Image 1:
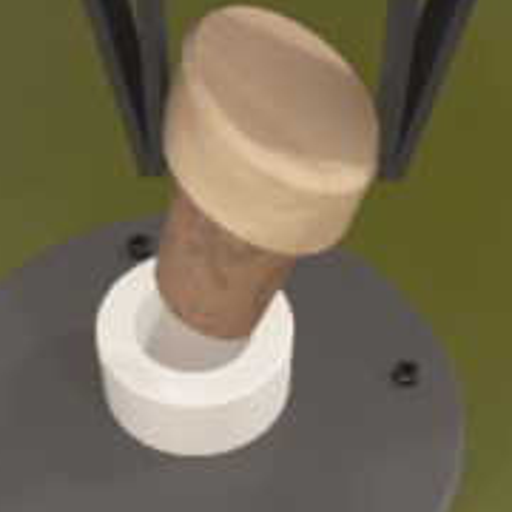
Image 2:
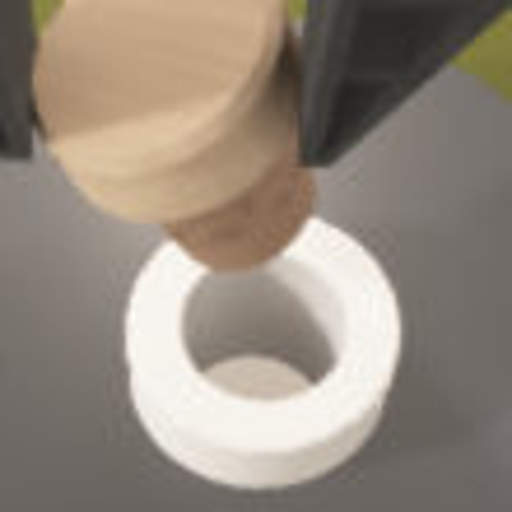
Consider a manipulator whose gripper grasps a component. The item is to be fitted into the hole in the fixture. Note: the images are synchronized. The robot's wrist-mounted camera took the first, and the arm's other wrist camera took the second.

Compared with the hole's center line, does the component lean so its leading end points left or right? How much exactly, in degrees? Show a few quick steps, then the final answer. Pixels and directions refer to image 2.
Leading end at (243, 205)
20 mm back along its center line: (164, 76)
If it were straight, that would be at (254, 66)
The difference has a component of 89.6 px left
At about 12.15 px/mm, that's 89.6 / 12.15 = 7.4 mm
Its top leans asin(7.4 / 20) = 22° that way, so its leading end points right
So: right, 22 deg
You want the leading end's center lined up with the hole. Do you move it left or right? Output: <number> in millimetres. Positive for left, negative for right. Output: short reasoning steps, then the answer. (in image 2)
Leading end at (243, 205), hole at (263, 325)
Gap along the axis ≈ 10.8 mm
Pushed straight in, it lands at (238, 265)
Its miss has a component of 30.9 px left
Scale that way ≈ 9.93 px/mm
Offset = 30.9 / 9.93 = 3.1 mm
So: -3.1
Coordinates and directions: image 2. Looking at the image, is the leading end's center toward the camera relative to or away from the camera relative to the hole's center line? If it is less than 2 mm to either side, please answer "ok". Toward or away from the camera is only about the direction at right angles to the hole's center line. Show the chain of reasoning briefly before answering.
Image 2: leading end at (243, 205), hole at (263, 325)
Image 1: leading end at (209, 291), hole at (194, 324)
Let g be the gap along the axis, d the offset away from image 2's camera, and s the offset to the right in image 2
s ≈ -3.1 mm
In image 2 it looks 11.0 mm out along the axis: 0.48 g + 0.88 d + 0.02 s = 11.0
In image 1 it looks 3.3 mm out along the axis: 0.75 g - 0.66 d + 0.1 s = 3.3
Solving: g = 10.7 mm, d = 6.7 mm
So: away
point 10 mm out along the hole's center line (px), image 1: (190, 255)
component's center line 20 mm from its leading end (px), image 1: (274, 129)
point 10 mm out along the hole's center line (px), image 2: (269, 273)
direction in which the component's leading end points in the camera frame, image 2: [0.39, 0.32, 0.87]
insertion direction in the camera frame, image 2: [0.02, 0.33, 0.94]
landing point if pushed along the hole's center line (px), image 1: (211, 364)
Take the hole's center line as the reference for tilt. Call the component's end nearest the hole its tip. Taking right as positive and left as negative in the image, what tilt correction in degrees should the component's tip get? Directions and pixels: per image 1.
22°
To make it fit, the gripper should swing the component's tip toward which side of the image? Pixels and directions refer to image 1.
Right
